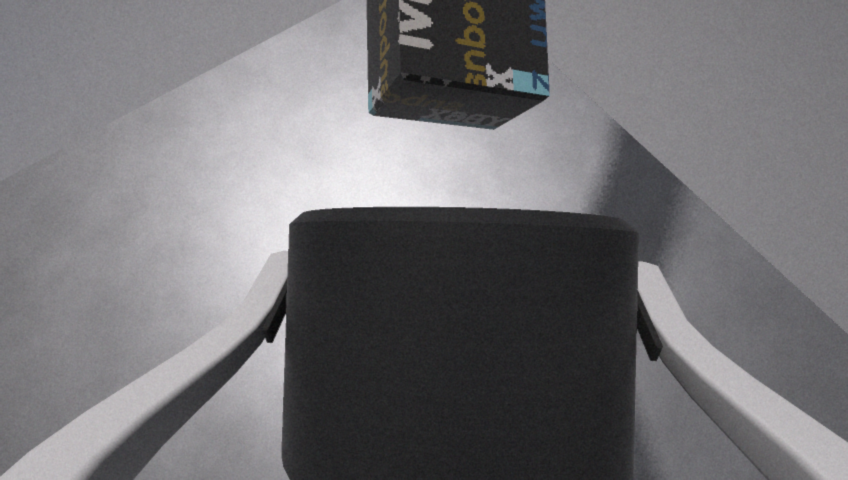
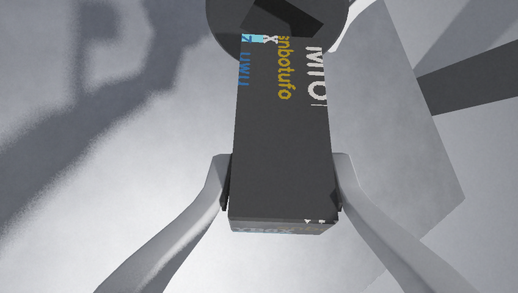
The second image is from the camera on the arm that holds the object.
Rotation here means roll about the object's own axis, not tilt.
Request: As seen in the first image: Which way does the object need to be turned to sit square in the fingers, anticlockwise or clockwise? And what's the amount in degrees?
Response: 6.6° clockwise
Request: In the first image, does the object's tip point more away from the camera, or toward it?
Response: Toward
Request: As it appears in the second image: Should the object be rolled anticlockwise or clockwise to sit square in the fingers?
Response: Anticlockwise
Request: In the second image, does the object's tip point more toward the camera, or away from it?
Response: Away
